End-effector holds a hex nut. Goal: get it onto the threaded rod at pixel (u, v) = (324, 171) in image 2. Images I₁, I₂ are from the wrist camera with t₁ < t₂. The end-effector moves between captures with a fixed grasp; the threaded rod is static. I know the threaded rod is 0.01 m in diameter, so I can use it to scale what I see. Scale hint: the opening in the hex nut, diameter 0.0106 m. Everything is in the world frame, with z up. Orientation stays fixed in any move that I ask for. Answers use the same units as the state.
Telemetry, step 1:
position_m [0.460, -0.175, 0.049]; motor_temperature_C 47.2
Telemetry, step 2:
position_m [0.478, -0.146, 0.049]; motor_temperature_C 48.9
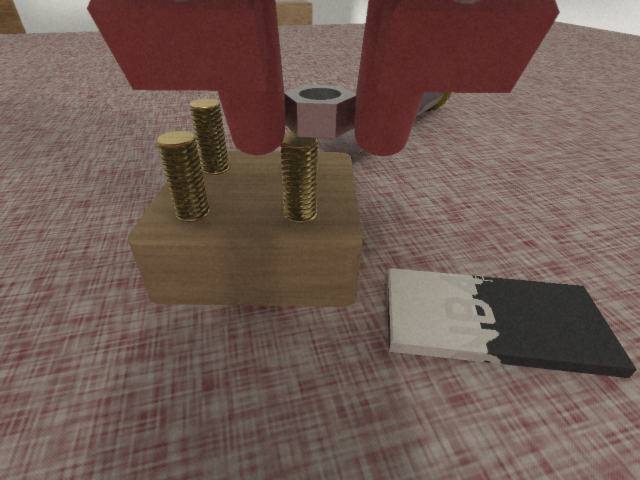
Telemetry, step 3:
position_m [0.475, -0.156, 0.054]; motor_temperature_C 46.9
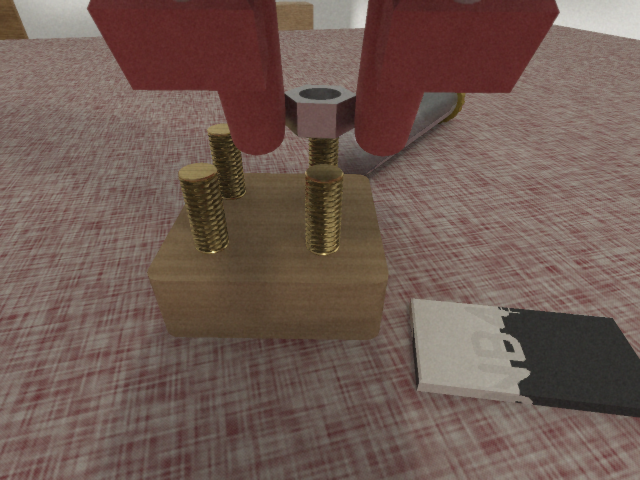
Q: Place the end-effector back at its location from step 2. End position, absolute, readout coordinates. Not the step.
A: [0.478, -0.146, 0.049]
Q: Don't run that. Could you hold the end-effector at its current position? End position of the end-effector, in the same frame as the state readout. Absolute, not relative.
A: [0.475, -0.156, 0.054]
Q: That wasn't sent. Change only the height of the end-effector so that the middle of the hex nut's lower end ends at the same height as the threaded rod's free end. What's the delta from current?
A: [0.000, 0.000, -0.007]
